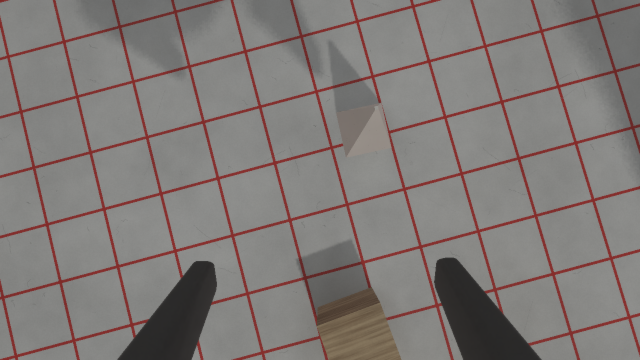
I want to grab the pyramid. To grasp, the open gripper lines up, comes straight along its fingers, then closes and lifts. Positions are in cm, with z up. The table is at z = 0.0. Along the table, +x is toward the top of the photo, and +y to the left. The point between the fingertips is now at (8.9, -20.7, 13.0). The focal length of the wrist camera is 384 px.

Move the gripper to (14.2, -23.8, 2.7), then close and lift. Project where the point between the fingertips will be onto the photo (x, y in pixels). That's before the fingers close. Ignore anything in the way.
(373, 157)

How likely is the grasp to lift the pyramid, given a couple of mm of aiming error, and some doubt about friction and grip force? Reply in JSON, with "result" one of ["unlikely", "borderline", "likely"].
{"result": "unlikely"}

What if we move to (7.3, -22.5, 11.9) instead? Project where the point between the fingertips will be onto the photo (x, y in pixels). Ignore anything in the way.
(371, 308)

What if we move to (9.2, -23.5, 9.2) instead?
(386, 249)

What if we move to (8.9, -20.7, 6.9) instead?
(324, 250)

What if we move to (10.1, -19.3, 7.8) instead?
(296, 227)
